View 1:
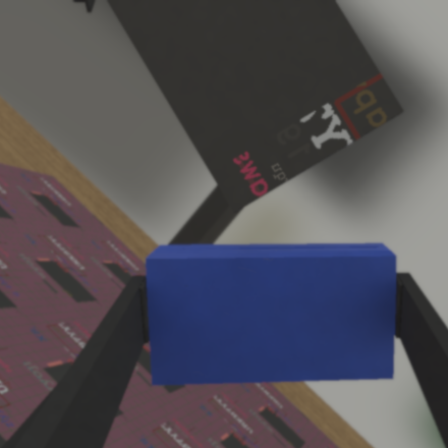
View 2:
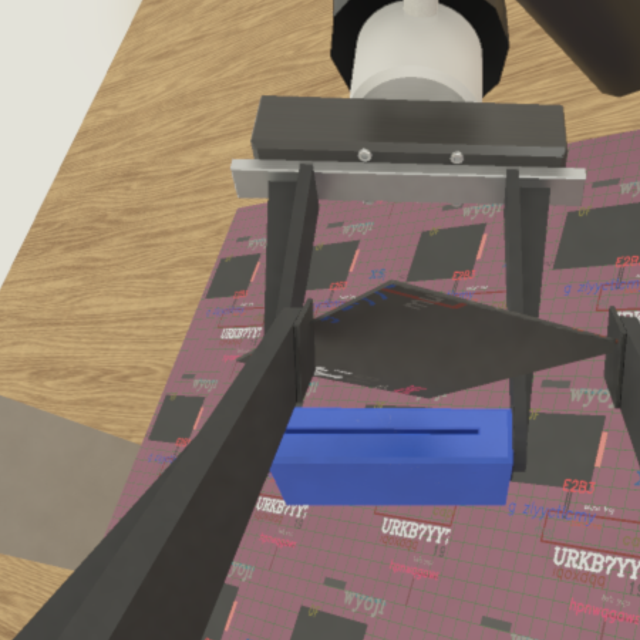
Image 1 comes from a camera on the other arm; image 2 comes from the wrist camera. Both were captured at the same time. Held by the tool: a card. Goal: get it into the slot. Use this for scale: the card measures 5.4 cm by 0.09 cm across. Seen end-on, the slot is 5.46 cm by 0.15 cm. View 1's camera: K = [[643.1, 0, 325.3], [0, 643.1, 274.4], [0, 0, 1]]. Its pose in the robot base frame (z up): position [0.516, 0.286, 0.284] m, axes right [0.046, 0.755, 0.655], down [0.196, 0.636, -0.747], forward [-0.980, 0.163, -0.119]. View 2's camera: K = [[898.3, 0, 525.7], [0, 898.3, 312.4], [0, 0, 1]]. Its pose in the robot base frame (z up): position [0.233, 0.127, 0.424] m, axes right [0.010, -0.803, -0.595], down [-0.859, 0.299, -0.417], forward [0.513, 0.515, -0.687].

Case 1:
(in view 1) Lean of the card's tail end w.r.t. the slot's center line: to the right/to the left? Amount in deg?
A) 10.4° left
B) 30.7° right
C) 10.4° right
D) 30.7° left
D
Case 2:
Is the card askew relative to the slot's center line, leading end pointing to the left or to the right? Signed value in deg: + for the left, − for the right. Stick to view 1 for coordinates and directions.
-30.7
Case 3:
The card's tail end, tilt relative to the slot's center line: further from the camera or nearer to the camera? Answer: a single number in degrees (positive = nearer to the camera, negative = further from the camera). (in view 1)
-15.6
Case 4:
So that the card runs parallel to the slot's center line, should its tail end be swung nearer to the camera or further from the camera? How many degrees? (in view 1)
nearer, 15.6°
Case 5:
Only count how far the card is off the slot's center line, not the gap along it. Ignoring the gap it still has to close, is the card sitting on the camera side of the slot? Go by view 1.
Yes
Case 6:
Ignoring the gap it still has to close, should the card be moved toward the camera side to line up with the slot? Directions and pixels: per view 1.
No
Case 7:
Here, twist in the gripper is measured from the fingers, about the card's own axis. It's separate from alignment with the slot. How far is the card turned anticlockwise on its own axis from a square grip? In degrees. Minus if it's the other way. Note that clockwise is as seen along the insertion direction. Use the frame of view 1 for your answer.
-4.5
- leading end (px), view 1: (319,162)
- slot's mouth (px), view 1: (282,247)
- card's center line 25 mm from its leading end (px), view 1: (272,84)
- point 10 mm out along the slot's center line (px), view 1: (282,212)
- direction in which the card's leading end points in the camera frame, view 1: [0.52, 0.85, -0.04]
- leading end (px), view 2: (338,379)
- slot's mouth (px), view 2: (382,430)
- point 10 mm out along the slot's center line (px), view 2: (380,416)
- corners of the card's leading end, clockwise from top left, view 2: (241,359), (424,394), (423,398), (241,362)
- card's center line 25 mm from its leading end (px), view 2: (379,365)
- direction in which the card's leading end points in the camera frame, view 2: [-0.57, 0.20, 0.80]
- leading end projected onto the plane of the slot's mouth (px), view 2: (347,417)
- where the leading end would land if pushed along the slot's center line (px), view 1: (319,249)
